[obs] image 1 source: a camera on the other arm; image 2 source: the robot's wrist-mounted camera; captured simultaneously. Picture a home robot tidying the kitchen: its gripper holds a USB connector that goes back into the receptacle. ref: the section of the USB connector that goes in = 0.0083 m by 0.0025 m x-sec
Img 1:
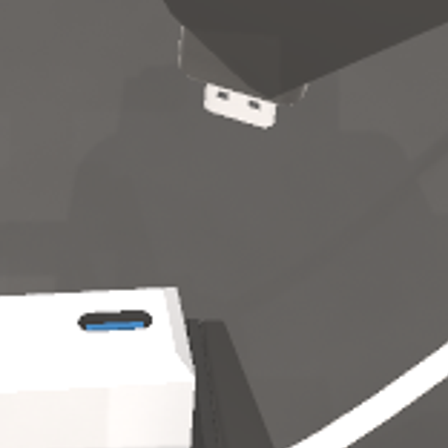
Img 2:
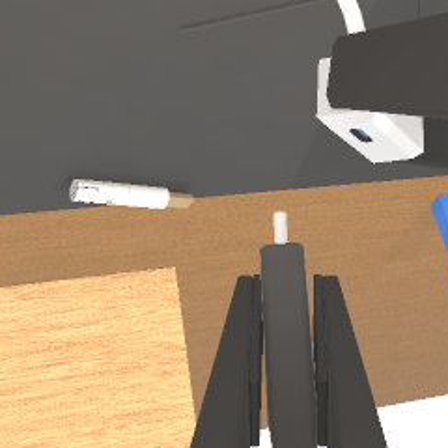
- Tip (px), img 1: x=238, y=113
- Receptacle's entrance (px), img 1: x=115, y=320
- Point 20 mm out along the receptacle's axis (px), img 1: x=120, y=188
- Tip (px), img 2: x=279, y=217
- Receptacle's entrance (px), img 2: x=361, y=135
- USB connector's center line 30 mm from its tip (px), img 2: x=290, y=385
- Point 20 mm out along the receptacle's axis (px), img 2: x=360, y=227
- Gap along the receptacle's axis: 21 mm
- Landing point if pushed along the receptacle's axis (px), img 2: x=285, y=117
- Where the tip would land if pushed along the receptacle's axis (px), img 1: x=225, y=249

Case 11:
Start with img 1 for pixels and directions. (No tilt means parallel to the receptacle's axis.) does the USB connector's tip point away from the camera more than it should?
yes

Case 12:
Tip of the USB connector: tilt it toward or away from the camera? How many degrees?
Toward, 8°

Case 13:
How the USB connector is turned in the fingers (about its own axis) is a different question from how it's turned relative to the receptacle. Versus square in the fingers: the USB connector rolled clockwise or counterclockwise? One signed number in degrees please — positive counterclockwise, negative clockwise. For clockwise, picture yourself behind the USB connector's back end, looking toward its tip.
1

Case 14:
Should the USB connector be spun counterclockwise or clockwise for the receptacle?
Counterclockwise

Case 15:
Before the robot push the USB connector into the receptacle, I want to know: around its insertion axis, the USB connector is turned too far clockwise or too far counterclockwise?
Too far clockwise

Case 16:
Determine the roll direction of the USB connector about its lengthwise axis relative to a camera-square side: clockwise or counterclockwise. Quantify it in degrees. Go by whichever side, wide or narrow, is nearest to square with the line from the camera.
Clockwise, 11°

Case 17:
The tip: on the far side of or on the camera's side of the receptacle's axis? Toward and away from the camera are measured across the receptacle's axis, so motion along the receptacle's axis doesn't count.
Far side

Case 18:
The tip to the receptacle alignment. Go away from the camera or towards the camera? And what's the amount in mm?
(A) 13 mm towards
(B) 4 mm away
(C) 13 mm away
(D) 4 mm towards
A

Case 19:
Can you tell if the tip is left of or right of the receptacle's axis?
Right

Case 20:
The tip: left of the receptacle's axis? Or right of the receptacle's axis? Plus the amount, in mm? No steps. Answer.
Right, 12 mm

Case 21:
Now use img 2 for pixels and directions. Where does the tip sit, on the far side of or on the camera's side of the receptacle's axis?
Camera's side

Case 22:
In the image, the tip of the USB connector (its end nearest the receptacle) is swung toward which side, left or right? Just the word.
left

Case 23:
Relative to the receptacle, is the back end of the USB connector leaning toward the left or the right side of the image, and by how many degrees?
Toward the right side, 7 degrees
